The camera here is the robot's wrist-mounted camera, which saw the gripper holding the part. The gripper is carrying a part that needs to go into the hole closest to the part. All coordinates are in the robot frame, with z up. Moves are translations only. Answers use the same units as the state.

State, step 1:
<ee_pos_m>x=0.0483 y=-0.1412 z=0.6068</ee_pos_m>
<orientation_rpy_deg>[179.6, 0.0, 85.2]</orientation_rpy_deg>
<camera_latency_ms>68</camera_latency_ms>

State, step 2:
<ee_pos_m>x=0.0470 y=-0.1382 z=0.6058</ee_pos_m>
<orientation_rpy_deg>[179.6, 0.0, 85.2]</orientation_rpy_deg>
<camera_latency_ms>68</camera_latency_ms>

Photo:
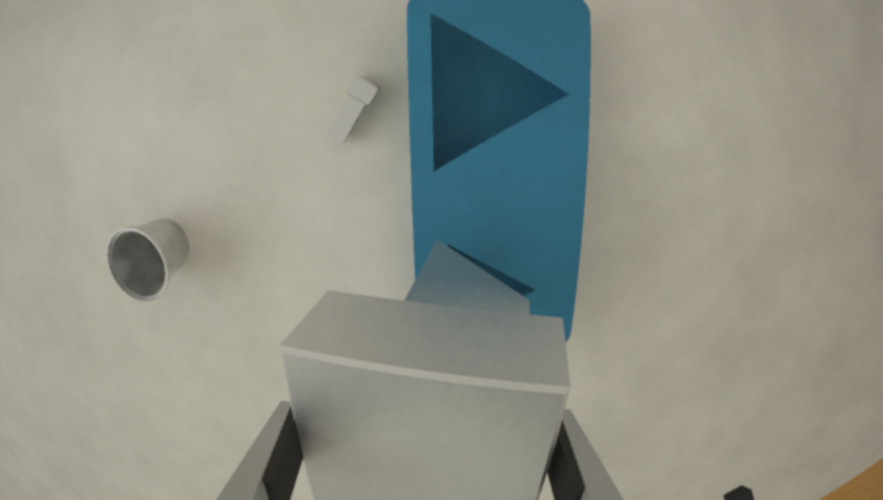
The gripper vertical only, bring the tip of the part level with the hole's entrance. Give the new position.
x=0.0470 y=-0.1382 z=0.5925
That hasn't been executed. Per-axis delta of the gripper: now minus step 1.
x=-0.0013 y=0.0030 z=-0.0010
